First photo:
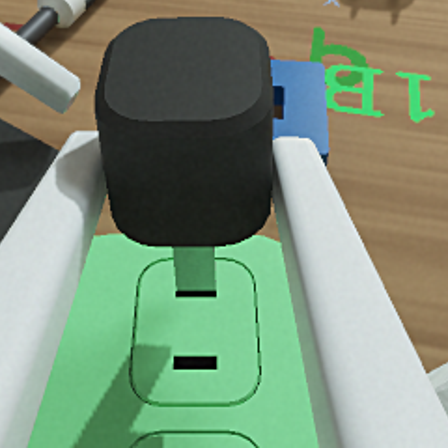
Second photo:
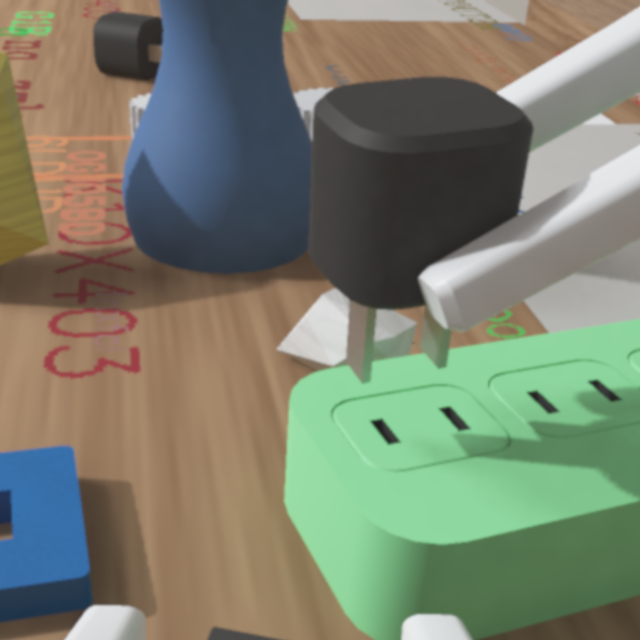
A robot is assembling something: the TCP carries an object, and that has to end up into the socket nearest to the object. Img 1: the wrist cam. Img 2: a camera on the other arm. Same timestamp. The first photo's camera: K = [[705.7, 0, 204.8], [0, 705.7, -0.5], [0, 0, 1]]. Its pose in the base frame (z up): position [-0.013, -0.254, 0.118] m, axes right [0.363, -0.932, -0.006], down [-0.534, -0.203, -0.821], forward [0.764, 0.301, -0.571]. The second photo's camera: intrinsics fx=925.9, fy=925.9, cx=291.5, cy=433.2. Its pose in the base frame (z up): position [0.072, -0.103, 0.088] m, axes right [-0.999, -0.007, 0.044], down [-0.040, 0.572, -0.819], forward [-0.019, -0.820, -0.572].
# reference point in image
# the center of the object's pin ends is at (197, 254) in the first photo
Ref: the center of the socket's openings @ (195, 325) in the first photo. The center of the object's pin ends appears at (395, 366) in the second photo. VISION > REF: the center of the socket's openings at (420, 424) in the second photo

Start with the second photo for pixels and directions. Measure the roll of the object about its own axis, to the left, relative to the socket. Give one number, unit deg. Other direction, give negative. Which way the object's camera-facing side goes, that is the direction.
1
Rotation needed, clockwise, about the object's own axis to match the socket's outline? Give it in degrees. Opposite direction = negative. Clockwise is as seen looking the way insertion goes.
-1
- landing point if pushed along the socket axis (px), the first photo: (198, 295)
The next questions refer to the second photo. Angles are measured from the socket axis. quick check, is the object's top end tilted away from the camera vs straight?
no
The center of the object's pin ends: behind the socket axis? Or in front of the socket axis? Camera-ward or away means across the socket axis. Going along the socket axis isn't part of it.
in front
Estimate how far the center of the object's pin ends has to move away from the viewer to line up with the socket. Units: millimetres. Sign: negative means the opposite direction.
2.6
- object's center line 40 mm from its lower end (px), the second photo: (422, 104)
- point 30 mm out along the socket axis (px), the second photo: (445, 253)
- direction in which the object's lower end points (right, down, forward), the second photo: [-0.02, 0.79, 0.61]
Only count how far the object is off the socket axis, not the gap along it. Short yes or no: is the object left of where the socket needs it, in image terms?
Yes
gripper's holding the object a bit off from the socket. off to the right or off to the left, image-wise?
to the left
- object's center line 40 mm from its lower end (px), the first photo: (184, 63)
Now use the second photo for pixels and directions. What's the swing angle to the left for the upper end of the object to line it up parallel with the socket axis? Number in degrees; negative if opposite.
-1
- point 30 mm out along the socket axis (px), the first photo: (192, 210)
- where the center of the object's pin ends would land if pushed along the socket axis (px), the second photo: (387, 429)
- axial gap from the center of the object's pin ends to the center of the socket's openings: 11.8 mm
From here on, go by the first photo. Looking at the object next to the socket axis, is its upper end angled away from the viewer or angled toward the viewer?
away
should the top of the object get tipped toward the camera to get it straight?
yes
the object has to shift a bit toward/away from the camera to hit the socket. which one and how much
toward, 5.7 mm
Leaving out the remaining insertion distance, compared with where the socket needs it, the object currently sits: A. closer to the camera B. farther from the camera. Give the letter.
B
